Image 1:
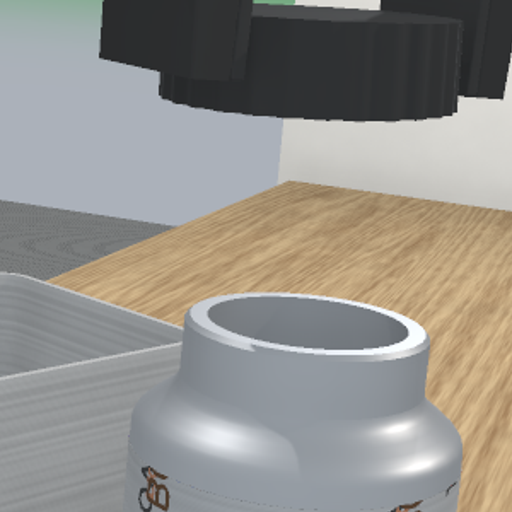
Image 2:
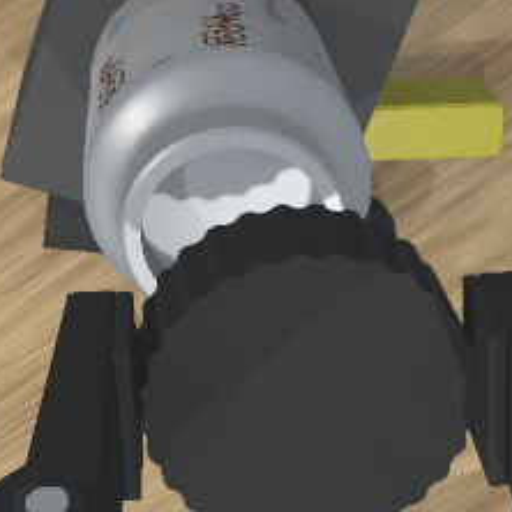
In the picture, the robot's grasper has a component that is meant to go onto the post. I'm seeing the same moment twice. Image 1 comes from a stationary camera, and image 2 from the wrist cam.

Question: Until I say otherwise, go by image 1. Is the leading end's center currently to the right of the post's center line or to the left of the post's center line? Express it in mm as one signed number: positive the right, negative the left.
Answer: -3.5
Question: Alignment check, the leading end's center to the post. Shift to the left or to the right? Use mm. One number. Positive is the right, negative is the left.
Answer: 3.5
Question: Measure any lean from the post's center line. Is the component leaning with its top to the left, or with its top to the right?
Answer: Top to the left
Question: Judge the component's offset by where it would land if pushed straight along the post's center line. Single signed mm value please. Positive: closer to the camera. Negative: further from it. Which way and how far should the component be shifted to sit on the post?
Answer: -4.5
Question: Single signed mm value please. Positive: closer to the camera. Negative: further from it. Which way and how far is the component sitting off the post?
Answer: 4.5
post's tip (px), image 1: (308, 321)
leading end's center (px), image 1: (308, 101)
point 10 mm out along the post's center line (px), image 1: (314, 261)
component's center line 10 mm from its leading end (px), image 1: (311, 38)
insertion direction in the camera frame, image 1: [-0.10, 0.99, 0.13]
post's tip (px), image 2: (234, 234)
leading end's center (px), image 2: (293, 345)
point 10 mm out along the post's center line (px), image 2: (239, 263)
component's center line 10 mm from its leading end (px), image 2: (305, 386)
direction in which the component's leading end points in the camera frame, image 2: [-0.04, -0.30, 0.95]
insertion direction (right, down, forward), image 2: [0.00, -0.29, 0.96]
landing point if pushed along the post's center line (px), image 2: (266, 227)
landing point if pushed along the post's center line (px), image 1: (285, 326)
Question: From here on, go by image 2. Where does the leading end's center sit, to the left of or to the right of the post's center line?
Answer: right
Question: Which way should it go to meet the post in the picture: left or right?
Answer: Left
